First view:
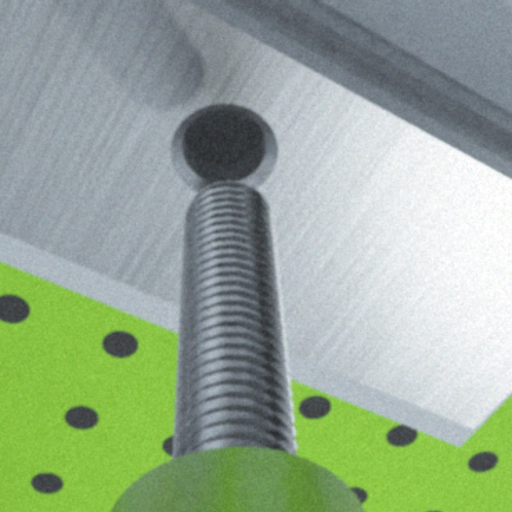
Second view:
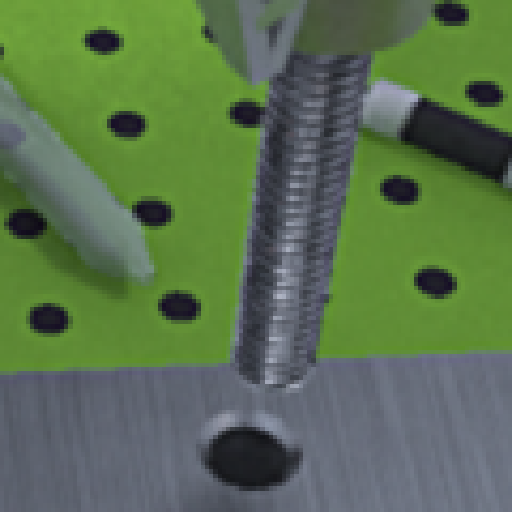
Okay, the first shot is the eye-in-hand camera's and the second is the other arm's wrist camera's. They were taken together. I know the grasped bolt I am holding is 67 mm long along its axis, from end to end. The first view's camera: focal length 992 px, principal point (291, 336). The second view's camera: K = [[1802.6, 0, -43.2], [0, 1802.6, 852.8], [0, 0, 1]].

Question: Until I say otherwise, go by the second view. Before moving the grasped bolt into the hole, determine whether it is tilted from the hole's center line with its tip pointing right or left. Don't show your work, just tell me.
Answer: Right
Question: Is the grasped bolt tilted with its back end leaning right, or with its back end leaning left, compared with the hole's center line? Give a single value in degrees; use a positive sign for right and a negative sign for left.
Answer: -4
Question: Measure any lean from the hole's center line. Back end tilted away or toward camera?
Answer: away
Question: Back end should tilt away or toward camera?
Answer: toward
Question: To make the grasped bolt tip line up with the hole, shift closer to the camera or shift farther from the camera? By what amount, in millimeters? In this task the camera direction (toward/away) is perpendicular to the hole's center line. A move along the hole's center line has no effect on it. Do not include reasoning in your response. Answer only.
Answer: 0 mm
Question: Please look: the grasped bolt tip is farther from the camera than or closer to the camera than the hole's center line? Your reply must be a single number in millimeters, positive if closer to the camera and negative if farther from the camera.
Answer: 0
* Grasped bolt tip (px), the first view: (229, 218)
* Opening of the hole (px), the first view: (224, 152)
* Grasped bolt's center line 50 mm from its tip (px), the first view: (235, 488)
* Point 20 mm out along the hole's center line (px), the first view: (229, 229)
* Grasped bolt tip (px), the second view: (271, 364)
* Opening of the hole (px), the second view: (249, 449)
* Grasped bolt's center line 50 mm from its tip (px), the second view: (324, 46)
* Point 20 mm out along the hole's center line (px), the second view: (274, 353)
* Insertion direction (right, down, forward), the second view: [-0.03, 0.47, 0.88]
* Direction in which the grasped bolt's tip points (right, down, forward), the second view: [0.03, 0.51, 0.86]
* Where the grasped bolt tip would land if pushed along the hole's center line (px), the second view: (249, 449)
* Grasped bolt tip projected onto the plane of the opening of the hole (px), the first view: (225, 152)
